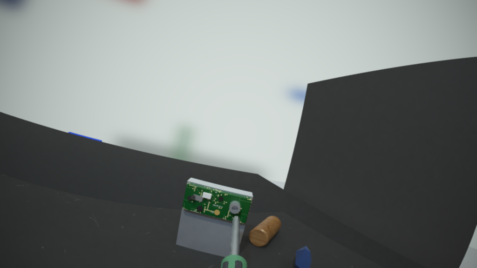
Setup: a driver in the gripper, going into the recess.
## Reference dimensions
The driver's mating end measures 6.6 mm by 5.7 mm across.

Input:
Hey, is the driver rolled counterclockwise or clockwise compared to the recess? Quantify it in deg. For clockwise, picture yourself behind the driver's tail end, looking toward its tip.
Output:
Can't tell exactly from this view: probably between 2 degrees clockwise and 40 degrees counterclockwise. I'd look again from closer, or from another side.
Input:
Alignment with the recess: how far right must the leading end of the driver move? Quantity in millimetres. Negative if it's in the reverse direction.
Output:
-2
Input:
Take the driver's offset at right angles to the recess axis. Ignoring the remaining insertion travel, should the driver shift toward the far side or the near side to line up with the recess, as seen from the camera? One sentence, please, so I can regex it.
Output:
It should shift toward the near side.
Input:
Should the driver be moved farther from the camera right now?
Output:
No
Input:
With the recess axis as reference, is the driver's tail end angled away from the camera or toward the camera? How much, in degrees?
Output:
0 degrees
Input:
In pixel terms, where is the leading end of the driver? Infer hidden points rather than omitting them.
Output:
(236, 218)
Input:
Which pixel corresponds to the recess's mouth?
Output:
(234, 208)
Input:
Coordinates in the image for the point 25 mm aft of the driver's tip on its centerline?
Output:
(235, 229)
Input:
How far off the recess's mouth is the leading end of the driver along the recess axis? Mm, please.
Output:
Unclear from this far: about 19 to 43 mm. A closer look would help.
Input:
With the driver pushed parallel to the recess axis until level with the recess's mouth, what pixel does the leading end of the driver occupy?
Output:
(236, 210)
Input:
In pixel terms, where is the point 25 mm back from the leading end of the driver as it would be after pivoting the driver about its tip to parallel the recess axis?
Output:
(235, 229)
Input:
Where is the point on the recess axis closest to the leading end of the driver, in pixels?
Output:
(234, 216)
